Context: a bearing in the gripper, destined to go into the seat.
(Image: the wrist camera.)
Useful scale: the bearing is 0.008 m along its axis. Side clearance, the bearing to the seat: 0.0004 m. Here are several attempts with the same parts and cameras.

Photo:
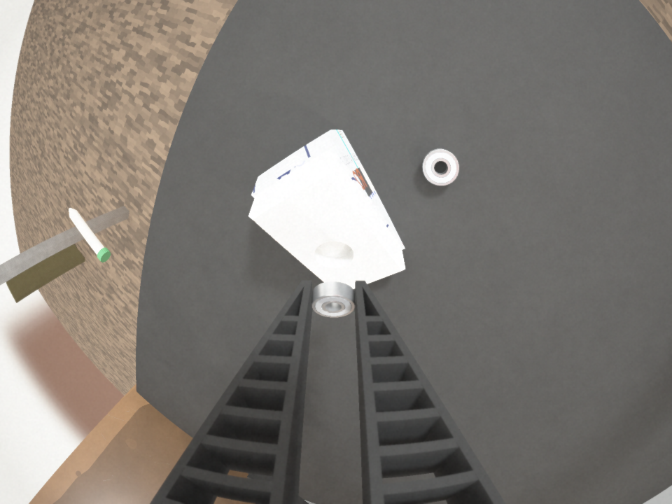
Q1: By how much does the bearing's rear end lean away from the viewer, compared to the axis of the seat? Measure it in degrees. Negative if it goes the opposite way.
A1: 0
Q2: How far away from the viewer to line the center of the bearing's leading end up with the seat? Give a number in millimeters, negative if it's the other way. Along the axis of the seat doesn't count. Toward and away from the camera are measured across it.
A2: 0.0
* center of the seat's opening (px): (334, 255)

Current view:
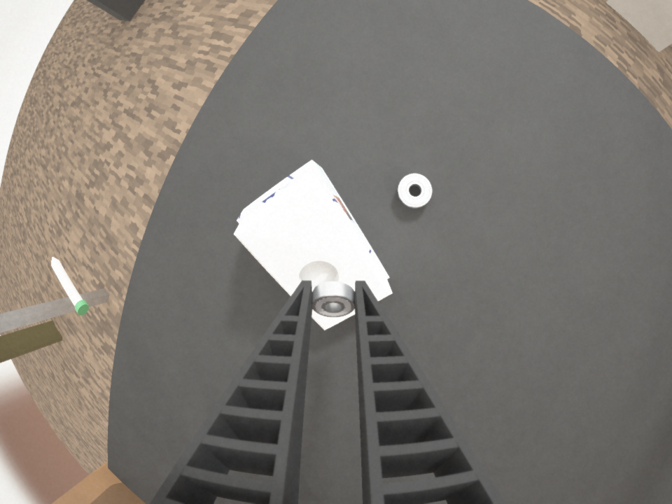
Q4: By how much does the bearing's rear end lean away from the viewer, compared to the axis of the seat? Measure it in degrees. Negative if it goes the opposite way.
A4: 19
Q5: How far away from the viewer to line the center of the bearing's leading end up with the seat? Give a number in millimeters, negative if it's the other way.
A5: 0.4
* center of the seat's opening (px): (318, 278)

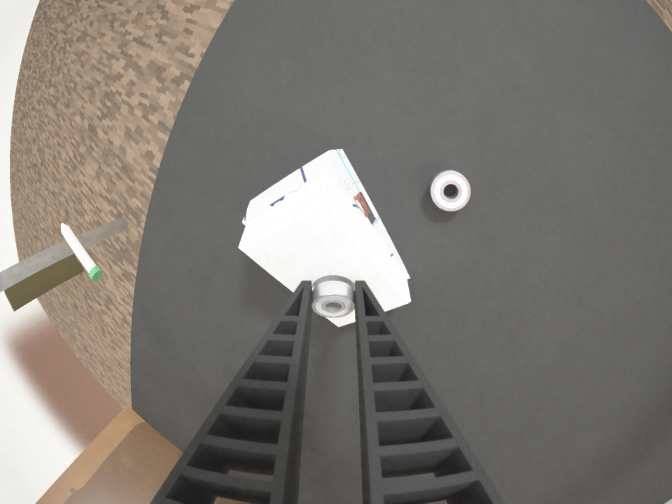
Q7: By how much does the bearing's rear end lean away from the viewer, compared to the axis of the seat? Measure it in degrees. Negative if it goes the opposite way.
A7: 0
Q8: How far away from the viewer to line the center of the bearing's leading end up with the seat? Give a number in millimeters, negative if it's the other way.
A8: 0.0
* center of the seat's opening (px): (333, 288)

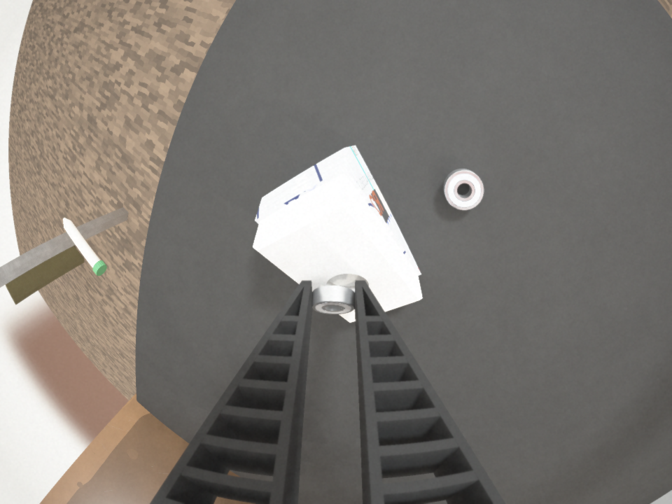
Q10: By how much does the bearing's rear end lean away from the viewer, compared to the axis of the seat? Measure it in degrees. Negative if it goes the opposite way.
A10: 13
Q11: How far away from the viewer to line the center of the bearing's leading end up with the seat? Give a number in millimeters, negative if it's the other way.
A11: -0.1
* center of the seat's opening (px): (347, 286)

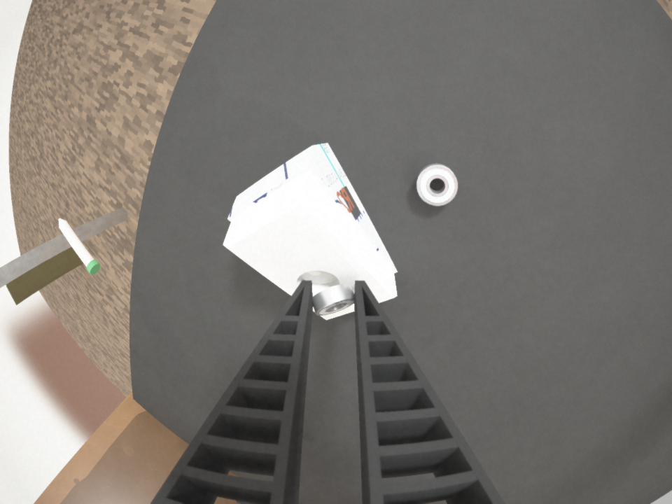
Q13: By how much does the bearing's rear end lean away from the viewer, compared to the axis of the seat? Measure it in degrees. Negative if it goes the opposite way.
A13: 16
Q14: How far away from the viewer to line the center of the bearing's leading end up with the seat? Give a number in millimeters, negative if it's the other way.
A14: -0.4
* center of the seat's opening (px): (318, 283)

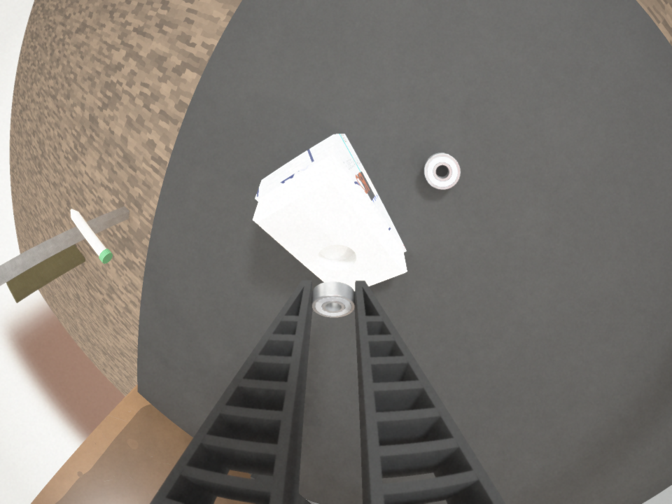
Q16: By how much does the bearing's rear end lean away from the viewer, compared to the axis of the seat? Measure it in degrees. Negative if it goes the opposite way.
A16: 0
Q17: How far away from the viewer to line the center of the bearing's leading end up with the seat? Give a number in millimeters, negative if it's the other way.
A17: 2.7
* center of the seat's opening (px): (337, 258)

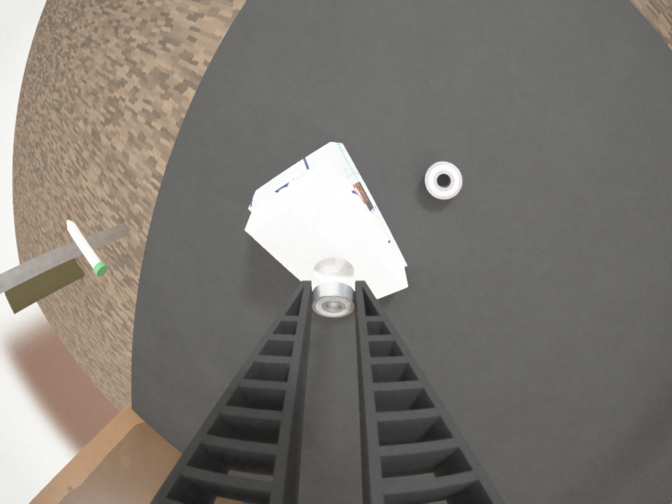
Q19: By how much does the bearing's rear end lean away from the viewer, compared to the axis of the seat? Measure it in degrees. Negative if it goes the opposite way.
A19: 4
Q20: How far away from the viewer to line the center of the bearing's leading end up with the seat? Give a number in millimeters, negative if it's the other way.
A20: -0.3
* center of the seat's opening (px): (333, 272)

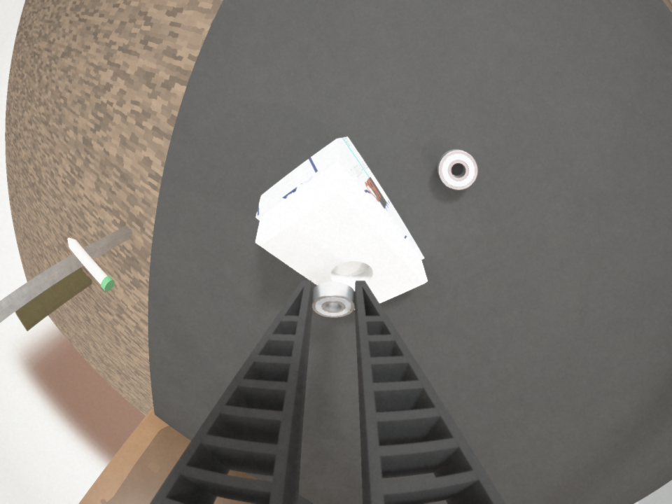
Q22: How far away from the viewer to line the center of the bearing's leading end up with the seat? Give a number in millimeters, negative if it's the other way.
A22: -2.1
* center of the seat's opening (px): (351, 274)
